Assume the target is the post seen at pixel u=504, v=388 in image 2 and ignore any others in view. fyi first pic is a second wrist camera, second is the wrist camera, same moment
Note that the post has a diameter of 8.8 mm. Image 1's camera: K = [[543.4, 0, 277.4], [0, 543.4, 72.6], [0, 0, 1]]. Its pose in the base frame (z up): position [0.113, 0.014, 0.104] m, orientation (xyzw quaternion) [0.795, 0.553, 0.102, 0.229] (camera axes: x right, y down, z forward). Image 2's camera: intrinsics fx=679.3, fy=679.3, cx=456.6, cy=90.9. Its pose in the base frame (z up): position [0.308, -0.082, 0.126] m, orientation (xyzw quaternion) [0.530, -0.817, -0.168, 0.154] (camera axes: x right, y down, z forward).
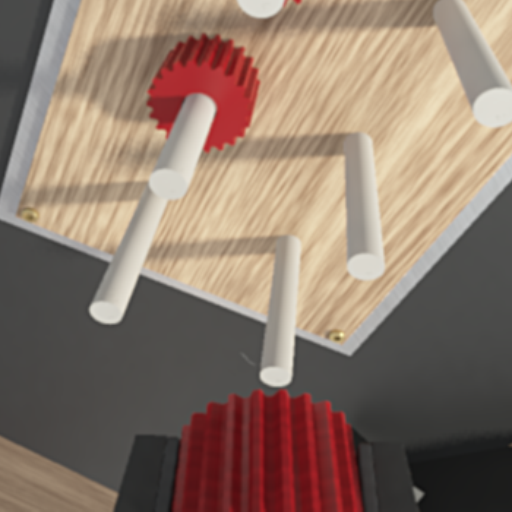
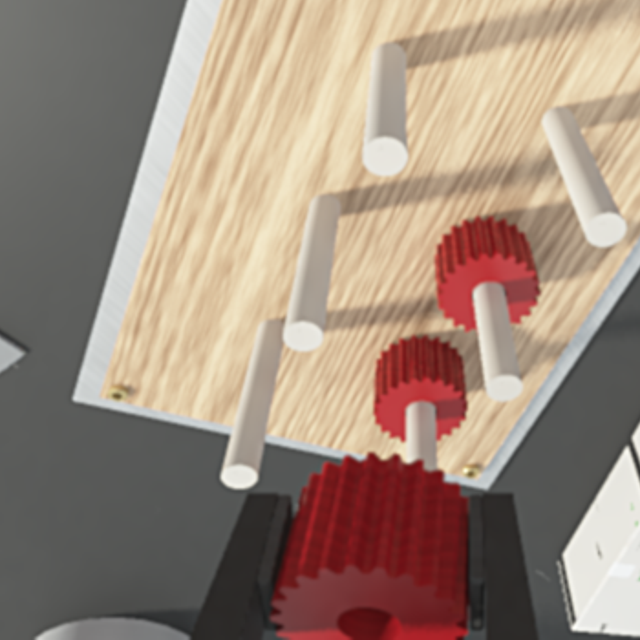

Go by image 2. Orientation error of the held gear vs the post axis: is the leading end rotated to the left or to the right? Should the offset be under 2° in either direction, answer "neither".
Right
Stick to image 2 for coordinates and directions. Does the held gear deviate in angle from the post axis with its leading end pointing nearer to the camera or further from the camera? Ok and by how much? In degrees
Further, 0.5°
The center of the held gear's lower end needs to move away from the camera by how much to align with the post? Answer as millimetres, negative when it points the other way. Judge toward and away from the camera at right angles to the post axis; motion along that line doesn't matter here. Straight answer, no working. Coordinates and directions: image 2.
21.6
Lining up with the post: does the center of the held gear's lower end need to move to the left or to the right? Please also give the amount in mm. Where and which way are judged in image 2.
Right, 25.7 mm
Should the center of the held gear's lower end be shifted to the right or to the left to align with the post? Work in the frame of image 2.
Right
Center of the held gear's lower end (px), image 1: [266, 439]
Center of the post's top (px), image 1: [168, 184]
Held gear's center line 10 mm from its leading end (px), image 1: [267, 507]
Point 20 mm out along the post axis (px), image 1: [140, 253]
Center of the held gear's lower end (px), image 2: [385, 508]
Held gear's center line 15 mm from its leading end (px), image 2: [371, 605]
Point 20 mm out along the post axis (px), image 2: [517, 465]
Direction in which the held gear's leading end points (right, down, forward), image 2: [0.05, -0.44, 0.90]
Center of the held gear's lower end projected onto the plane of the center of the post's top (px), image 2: [389, 332]
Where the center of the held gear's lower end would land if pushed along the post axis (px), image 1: [284, 259]
